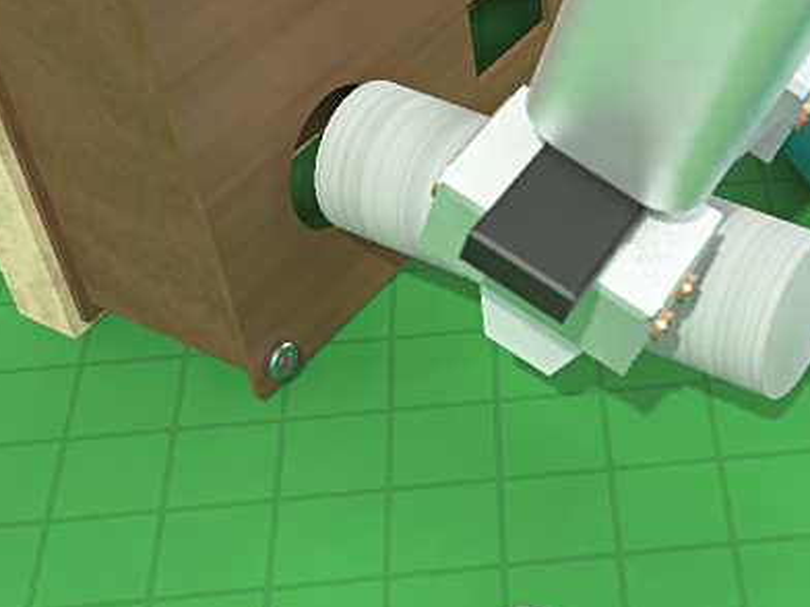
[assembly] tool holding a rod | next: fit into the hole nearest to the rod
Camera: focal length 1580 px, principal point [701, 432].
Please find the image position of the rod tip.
[366, 155]
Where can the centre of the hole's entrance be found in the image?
[341, 159]
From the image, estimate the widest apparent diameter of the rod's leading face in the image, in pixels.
153 px
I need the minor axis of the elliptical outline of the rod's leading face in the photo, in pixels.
90 px
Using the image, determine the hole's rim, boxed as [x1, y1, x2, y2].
[289, 84, 388, 232]
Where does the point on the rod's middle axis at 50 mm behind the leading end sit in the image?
[621, 251]
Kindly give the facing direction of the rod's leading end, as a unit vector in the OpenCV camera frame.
[-0.87, -0.36, 0.34]
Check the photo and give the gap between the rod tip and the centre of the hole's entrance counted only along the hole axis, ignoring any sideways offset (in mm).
5.8 mm
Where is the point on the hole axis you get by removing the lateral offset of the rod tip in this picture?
[368, 169]
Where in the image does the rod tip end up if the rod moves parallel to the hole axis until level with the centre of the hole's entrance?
[338, 145]
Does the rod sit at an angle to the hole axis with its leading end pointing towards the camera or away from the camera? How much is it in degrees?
Away, 0.2°
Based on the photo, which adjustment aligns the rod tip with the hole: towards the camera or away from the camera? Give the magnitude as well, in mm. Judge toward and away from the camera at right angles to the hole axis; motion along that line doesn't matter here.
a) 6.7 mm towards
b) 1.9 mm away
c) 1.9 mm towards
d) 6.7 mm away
b
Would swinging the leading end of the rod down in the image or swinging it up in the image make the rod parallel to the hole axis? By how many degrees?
Down, 0.4°
